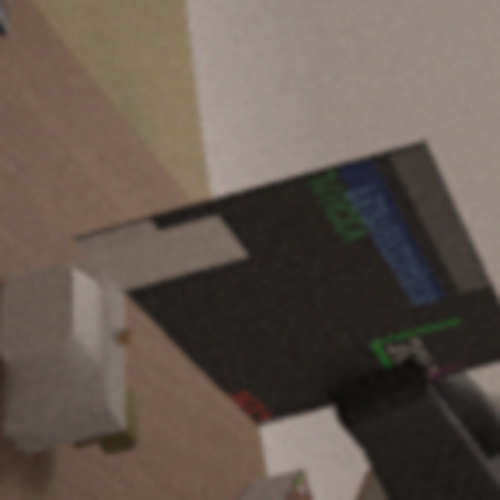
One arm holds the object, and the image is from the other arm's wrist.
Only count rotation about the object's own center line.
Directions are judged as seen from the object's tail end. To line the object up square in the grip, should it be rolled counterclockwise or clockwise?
Clockwise
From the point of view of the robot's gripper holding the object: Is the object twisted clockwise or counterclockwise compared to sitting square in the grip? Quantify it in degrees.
Counterclockwise, 9 degrees
